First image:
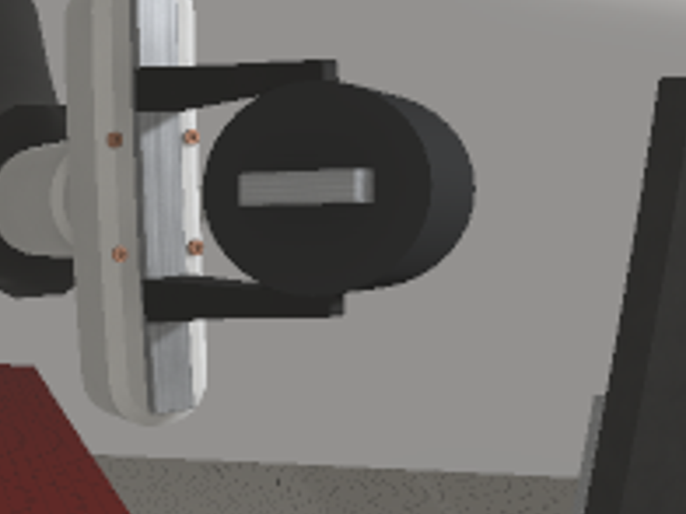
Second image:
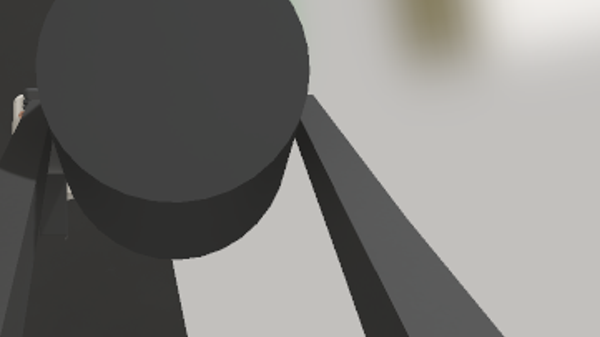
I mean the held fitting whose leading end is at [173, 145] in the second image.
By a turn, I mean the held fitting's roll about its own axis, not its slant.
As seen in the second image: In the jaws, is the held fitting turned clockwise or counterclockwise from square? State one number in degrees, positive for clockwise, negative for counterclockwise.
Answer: 0.0
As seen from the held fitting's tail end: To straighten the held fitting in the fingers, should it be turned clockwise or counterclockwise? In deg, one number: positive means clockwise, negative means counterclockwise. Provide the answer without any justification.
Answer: 0.0
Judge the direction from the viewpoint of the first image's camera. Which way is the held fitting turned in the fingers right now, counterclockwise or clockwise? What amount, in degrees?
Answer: 0.0°
